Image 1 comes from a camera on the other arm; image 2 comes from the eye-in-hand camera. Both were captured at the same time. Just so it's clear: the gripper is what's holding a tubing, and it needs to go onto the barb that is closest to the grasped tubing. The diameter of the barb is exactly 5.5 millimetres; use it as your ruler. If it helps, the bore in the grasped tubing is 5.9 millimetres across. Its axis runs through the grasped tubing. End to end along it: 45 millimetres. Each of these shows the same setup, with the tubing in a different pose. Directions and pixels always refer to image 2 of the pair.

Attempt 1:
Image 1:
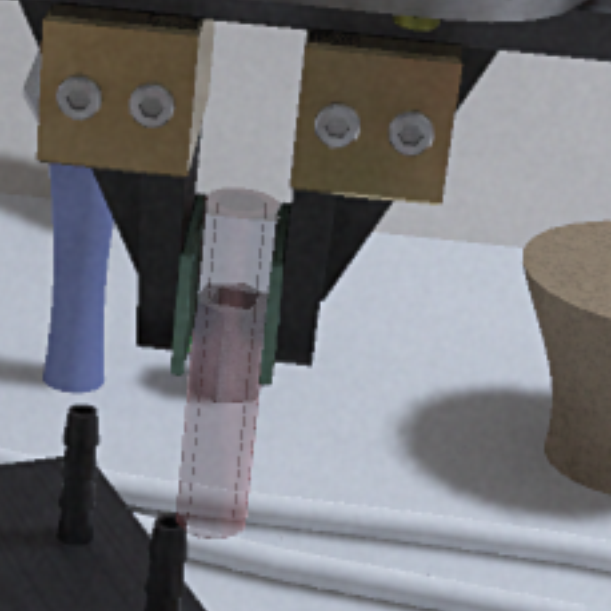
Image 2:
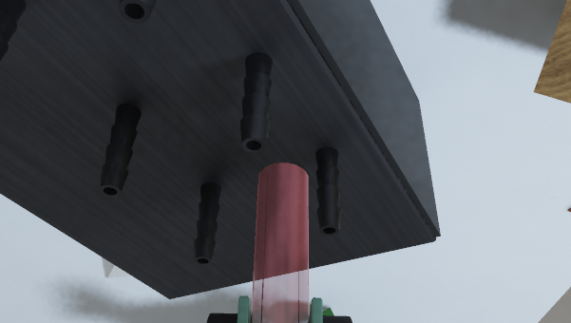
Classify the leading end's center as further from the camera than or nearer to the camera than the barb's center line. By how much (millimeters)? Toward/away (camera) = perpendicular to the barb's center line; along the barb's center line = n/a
further, 4 mm

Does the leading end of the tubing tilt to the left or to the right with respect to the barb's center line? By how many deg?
0 degrees

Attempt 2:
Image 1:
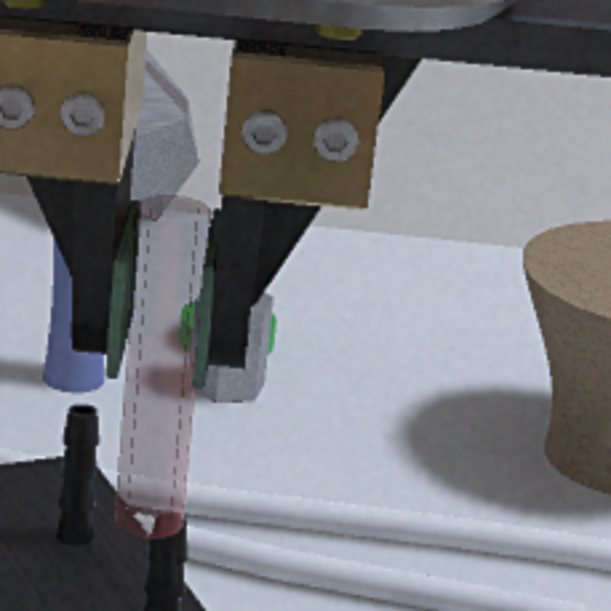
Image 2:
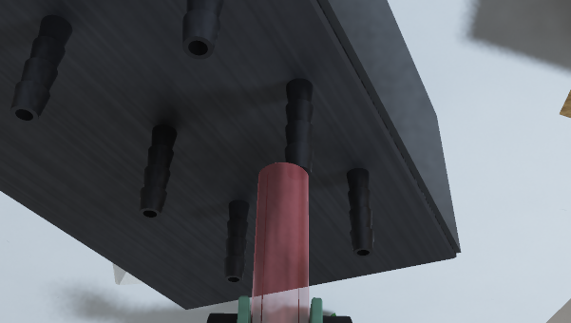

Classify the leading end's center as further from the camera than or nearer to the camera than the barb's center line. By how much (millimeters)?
further, 1 mm

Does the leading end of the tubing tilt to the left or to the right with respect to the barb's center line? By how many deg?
0 degrees

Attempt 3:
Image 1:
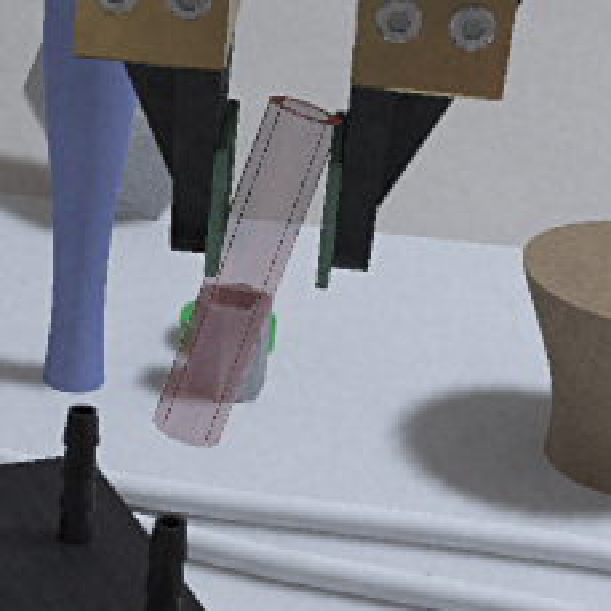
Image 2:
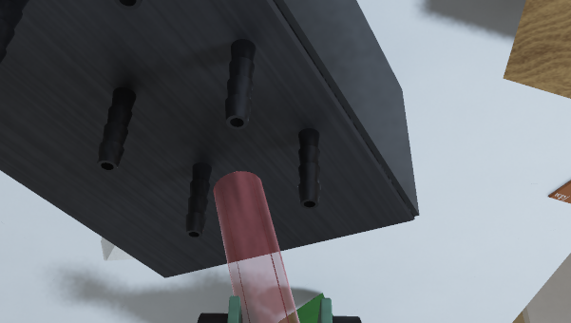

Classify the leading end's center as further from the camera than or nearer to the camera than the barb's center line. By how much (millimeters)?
further, 1 mm

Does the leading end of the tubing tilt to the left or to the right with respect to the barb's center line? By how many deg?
left, 13 degrees

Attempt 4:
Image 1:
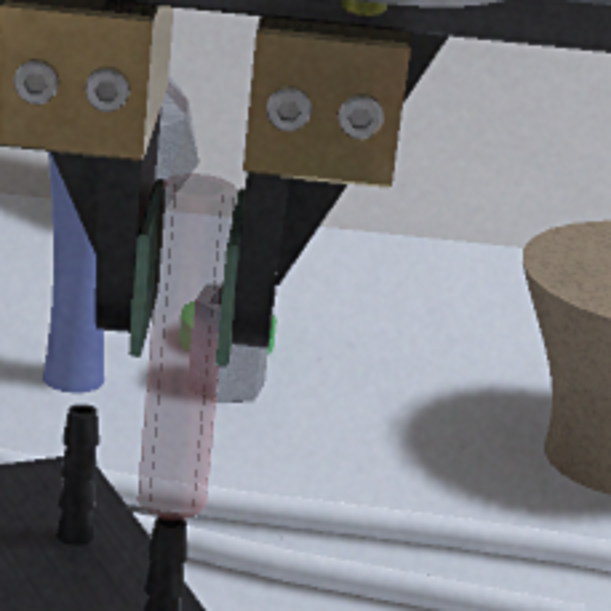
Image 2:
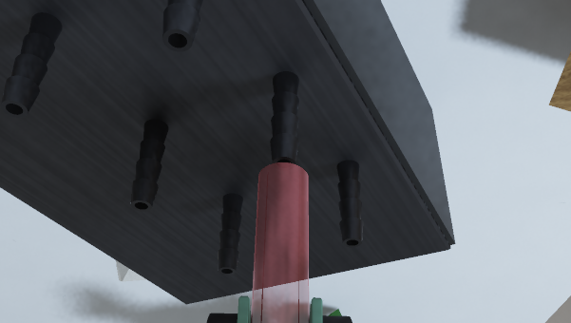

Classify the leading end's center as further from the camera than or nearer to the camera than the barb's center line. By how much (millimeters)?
0 mm

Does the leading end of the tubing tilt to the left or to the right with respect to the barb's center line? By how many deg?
0 degrees
